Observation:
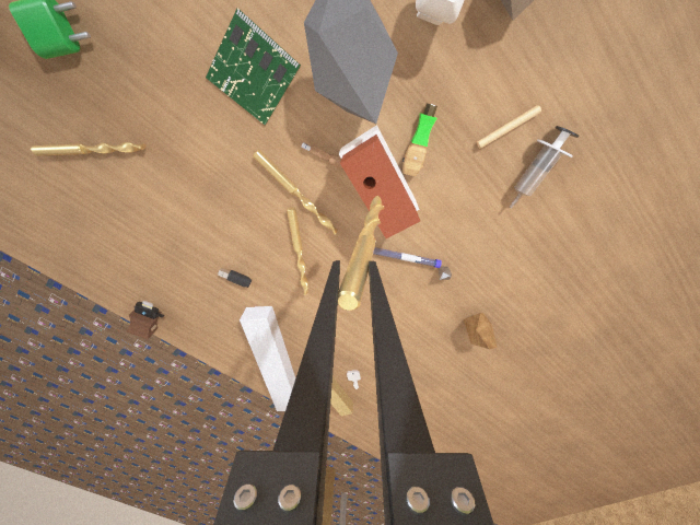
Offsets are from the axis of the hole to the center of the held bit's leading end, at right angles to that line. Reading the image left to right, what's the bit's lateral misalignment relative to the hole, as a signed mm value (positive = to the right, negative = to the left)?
+6 mm

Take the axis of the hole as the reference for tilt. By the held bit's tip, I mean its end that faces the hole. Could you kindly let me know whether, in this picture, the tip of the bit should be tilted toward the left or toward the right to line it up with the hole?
The tip should be tilted toward the left.

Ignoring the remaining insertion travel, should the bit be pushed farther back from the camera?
No.

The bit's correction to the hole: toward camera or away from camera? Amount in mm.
Toward camera, 2 mm.

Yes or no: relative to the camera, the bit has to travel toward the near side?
Yes
